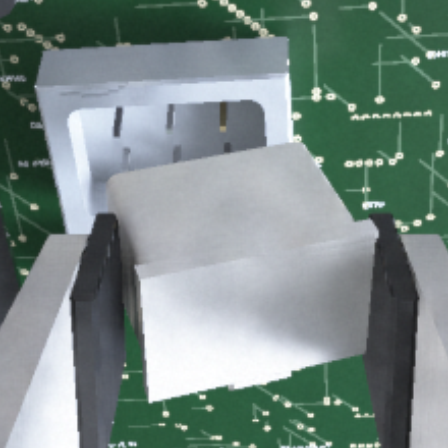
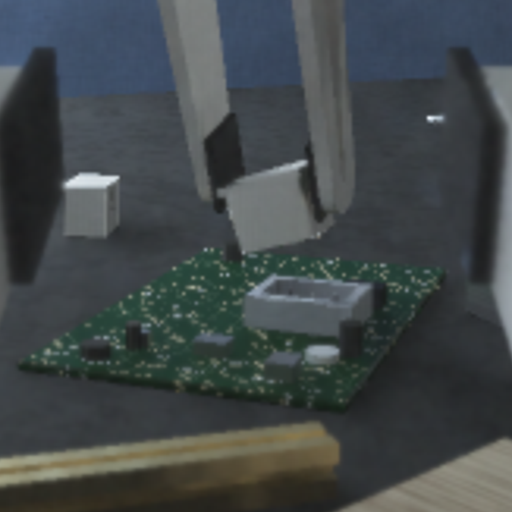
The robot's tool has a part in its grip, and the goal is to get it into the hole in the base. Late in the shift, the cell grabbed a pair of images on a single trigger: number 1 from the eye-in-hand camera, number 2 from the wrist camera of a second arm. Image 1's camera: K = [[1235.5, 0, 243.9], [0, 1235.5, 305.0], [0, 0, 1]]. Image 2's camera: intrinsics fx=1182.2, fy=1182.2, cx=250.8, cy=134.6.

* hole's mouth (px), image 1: (171, 161)
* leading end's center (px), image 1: (208, 214)
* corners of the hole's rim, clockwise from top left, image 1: (65, 110), (263, 98), (271, 209), (86, 219)
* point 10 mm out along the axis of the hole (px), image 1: (167, 216)
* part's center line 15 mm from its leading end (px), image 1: (254, 303)
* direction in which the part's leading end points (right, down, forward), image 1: [-0.31, -0.61, 0.73]
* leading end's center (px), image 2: (289, 239)
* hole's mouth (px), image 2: (309, 289)
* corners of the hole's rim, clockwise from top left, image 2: (258, 293), (277, 278), (359, 286), (343, 302)
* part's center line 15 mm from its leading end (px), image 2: (271, 182)
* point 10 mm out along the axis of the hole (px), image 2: (309, 250)
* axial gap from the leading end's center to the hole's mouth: 13.0 mm
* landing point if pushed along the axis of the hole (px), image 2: (288, 290)
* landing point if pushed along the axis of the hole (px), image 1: (211, 142)

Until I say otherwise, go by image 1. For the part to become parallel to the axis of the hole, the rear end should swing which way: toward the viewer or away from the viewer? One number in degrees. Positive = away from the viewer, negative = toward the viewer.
+4

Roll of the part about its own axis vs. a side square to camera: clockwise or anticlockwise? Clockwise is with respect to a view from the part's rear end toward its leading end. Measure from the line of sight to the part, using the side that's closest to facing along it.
clockwise

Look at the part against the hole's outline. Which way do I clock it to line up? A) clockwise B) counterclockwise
B

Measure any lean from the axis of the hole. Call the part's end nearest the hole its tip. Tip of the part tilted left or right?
Left

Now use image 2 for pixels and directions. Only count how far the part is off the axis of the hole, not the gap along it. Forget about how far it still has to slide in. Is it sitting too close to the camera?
Yes

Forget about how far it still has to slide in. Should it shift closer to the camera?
No
